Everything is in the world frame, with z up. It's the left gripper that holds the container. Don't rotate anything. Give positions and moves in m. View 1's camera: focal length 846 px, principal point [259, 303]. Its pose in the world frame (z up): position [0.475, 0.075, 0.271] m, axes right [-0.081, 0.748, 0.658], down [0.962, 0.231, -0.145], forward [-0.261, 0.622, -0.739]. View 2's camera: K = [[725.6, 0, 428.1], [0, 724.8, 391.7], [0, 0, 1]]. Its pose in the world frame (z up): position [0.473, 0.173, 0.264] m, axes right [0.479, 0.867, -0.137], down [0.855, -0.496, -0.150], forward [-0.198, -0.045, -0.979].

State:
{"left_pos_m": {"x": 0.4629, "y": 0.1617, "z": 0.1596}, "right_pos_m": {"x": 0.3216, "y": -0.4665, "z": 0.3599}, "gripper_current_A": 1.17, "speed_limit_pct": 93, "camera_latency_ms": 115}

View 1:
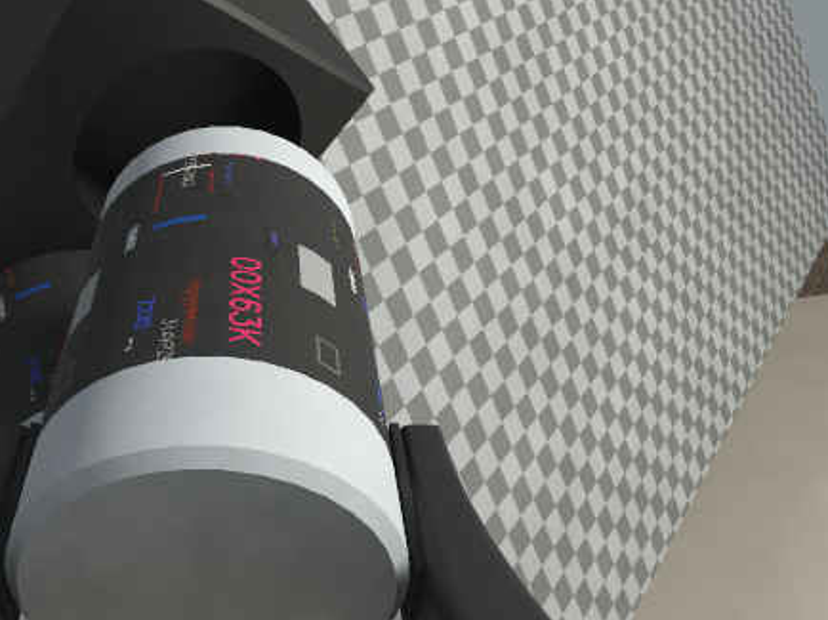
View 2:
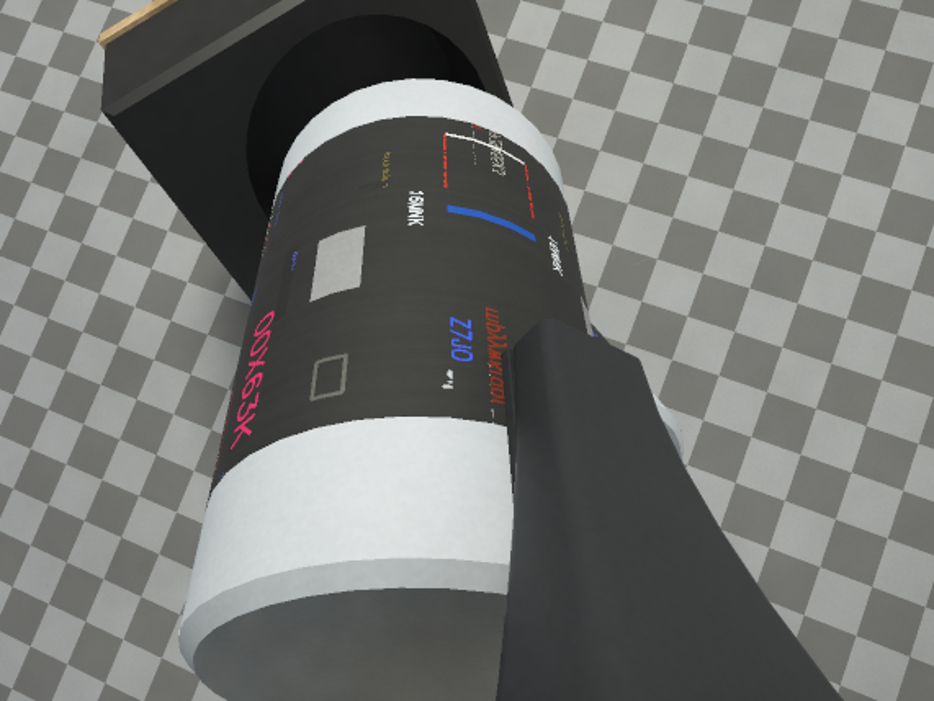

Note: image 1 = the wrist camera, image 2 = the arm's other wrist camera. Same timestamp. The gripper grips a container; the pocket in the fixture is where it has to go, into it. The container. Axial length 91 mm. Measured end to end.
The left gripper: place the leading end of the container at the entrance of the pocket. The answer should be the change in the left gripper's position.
{"x": -0.0242, "y": -0.0013, "z": -0.0157}
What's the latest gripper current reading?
1.17 A
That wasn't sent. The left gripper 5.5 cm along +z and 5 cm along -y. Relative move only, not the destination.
{"x": 0.0000, "y": -0.0500, "z": 0.0550}
